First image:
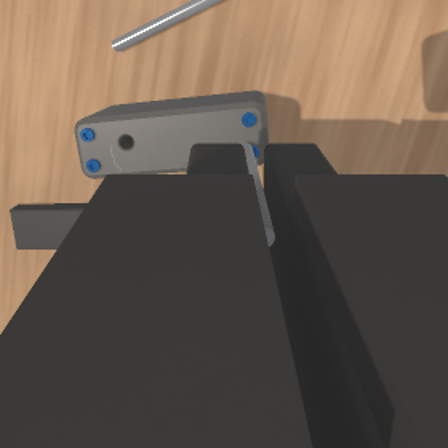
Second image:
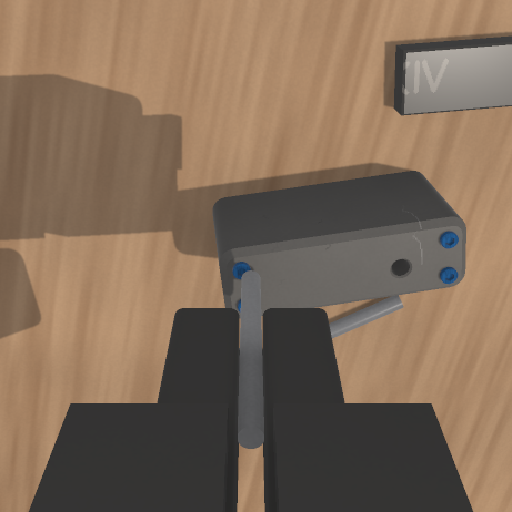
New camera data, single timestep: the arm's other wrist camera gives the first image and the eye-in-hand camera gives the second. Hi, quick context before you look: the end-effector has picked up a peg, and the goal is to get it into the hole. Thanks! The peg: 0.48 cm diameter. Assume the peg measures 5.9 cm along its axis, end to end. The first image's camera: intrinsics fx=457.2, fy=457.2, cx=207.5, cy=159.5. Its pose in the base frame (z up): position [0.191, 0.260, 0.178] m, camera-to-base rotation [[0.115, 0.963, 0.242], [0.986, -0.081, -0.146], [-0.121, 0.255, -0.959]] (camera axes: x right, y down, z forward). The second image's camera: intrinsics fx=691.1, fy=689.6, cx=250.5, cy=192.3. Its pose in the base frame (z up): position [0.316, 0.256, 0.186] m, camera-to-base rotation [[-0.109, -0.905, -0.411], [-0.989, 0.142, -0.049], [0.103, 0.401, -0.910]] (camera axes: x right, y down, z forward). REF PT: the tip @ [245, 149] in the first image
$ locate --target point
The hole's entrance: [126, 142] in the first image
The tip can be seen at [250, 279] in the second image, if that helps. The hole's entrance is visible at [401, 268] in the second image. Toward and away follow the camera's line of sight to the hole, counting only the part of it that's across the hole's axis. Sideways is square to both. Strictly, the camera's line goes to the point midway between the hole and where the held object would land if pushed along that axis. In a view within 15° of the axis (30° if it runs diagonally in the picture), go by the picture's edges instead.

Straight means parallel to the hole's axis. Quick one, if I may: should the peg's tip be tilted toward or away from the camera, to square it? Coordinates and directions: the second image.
Toward
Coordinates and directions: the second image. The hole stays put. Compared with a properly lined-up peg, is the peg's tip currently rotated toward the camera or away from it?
The tip is rotated 5° away from the camera.
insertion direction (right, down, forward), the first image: [0.12, -0.26, 0.96]
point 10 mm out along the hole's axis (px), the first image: [116, 149]
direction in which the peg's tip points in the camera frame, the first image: [0.02, -0.31, 0.95]
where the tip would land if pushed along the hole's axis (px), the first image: [245, 147]
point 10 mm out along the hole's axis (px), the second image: [413, 288]
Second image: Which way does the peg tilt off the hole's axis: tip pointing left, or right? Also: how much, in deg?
right, 4°
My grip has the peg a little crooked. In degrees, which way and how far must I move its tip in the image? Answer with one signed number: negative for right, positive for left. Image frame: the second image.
4°
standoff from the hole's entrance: 2.8 mm
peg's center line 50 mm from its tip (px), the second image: [250, 405]
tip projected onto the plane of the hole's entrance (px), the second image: [249, 273]
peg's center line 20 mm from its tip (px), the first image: [249, 171]
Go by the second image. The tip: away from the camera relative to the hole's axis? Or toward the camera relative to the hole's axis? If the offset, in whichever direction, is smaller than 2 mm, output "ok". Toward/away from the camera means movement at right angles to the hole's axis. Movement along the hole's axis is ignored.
toward
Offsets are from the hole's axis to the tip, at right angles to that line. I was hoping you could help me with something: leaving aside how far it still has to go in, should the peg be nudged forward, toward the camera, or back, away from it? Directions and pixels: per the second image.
back
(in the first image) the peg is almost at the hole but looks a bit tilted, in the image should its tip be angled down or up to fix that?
its tip should be angled down.
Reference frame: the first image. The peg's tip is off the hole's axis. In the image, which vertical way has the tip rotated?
Up
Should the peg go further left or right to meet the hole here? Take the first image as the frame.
left
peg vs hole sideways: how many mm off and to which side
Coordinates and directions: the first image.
39.7 mm, right
